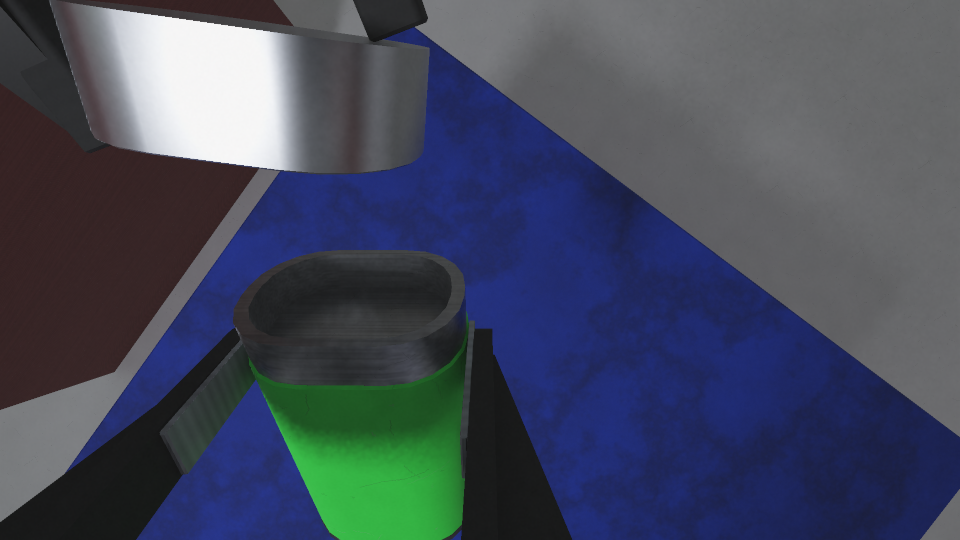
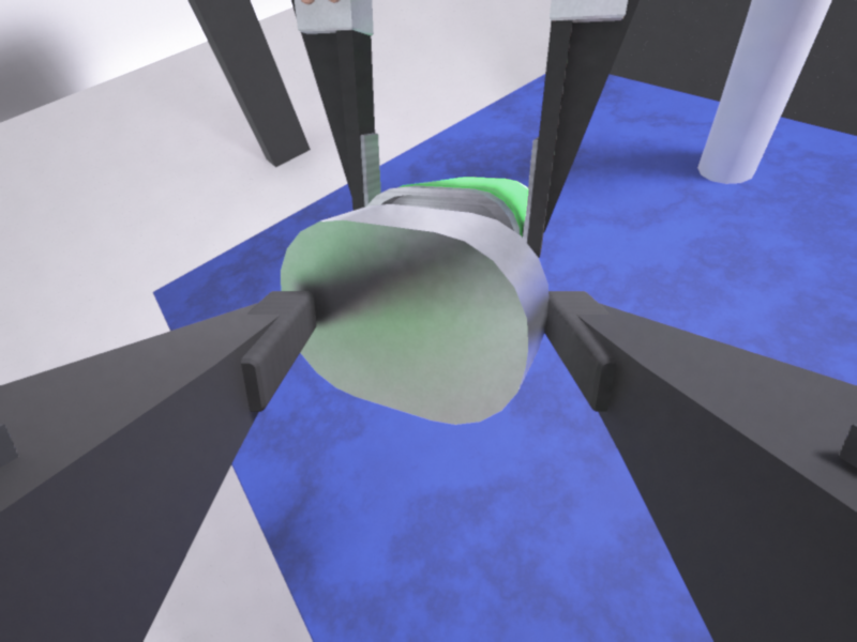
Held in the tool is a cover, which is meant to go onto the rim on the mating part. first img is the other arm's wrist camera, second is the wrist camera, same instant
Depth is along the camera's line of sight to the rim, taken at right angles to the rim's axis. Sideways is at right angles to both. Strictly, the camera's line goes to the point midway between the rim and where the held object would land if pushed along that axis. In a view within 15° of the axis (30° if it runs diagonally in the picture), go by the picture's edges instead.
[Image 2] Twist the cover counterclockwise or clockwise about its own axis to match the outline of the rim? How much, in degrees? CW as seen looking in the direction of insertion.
counterclockwise, 0.5 degrees
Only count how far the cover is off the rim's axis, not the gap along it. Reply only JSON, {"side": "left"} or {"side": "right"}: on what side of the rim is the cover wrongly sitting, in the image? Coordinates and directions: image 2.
{"side": "right"}
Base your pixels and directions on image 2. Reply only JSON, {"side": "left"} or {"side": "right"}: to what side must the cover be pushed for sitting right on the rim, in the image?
{"side": "left"}
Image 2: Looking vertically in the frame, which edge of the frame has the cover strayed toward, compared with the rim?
The bottom edge
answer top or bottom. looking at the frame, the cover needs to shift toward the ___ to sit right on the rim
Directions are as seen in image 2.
top
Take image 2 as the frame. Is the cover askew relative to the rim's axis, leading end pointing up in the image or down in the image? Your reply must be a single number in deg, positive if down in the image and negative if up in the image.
-4.9
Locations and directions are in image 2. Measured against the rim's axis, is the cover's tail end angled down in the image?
yes
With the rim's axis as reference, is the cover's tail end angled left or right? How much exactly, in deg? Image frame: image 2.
left, 8.1 degrees
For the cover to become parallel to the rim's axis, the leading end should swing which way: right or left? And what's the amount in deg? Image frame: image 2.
left, 8.1 degrees
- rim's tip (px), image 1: [354, 290]
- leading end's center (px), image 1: [277, 136]
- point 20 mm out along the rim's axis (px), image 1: [335, 209]
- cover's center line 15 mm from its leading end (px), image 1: [267, 45]
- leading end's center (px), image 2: [428, 295]
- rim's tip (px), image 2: [432, 249]
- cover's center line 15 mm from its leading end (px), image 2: [396, 320]
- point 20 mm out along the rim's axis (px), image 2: [410, 262]
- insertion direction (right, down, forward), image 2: [0.30, -0.33, 0.90]
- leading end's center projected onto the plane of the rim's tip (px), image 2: [461, 264]
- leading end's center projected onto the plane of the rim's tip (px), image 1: [318, 280]
